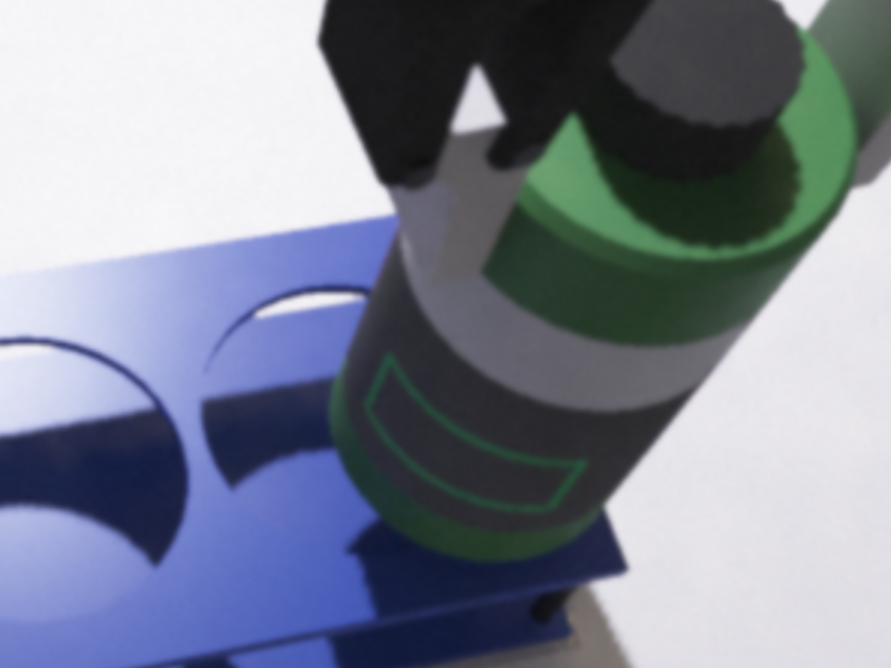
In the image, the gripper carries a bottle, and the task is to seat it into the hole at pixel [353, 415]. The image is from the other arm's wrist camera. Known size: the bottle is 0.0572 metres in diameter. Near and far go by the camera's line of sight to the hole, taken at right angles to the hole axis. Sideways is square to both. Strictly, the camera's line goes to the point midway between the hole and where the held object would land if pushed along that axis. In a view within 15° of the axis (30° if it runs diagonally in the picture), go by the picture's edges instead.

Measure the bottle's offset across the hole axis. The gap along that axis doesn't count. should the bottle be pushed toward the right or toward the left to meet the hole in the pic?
toward the left
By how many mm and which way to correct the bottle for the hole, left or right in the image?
22.1 mm left
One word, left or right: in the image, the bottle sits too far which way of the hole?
right
